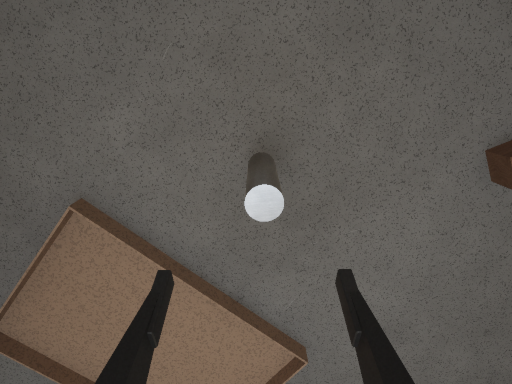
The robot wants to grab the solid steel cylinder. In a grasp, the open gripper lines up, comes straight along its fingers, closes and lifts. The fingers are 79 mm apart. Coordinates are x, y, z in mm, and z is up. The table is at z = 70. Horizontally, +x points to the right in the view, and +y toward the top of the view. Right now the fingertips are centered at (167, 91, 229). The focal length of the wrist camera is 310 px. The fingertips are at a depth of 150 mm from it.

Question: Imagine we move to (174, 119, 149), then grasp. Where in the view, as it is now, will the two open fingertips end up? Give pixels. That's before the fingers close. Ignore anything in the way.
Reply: (209, 175) and (322, 175)

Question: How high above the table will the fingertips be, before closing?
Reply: 79 mm

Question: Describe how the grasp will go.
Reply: It's held firmly, and lifts cleanly.
